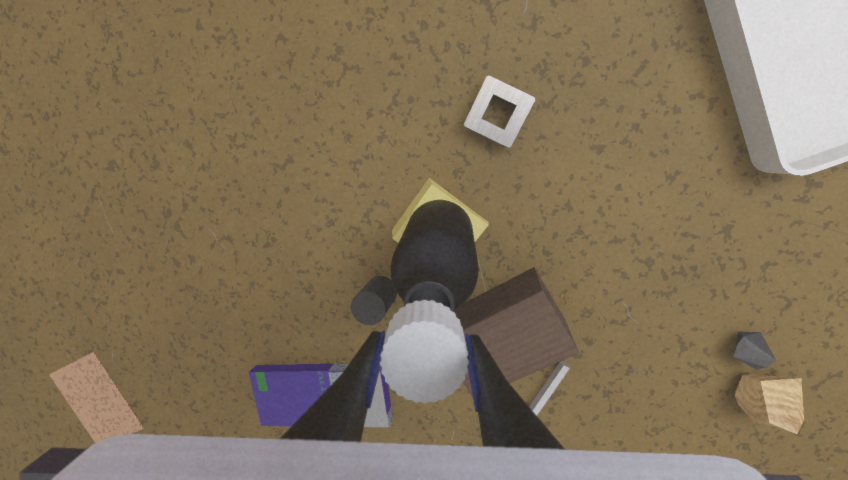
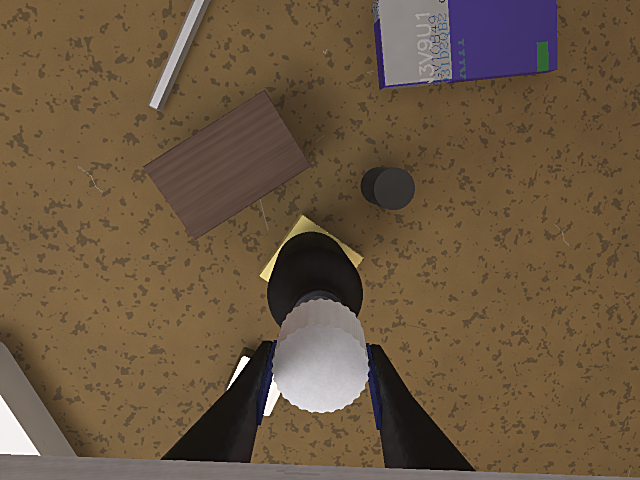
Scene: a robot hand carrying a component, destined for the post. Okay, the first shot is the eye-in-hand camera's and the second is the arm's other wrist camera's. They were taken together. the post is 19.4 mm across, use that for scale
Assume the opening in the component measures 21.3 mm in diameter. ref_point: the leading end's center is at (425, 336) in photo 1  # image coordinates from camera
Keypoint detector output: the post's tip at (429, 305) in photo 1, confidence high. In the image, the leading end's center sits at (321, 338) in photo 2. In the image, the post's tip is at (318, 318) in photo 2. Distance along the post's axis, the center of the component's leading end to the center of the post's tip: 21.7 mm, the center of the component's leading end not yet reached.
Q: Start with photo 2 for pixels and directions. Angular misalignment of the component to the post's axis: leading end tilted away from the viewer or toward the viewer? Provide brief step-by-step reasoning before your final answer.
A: Leading end at (321, 338)
10 mm back along its center line: (321, 355)
If it were straight, that would be at (323, 351)
The difference has a component of 3.7 px away from the viewer
At about 3.56 px/mm, that's 3.7 / 3.56 = 1.0 mm
Its rear end leans asin(1.0 / 10) = 6° that way, so its leading end points toward the viewer
Answer: Toward

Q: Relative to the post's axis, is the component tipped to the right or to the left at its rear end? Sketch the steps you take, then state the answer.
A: Leading end at (321, 338)
10 mm back along its center line: (321, 355)
If it were straight, that would be at (323, 351)
The difference has a component of 2.9 px to the left
At about 3.7 px/mm, that's 2.9 / 3.7 = 0.8 mm
Its rear end leans asin(0.8 / 10) = 5° that way, so its leading end points to the right
Answer: Left
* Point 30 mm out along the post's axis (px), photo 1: (422, 349)
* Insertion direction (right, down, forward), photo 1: [0.08, -0.29, 0.95]
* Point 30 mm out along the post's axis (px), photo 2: (323, 350)
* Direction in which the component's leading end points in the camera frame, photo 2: [0.02, -0.22, 0.97]
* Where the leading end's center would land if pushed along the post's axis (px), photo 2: (318, 317)
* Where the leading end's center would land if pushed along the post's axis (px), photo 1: (429, 306)
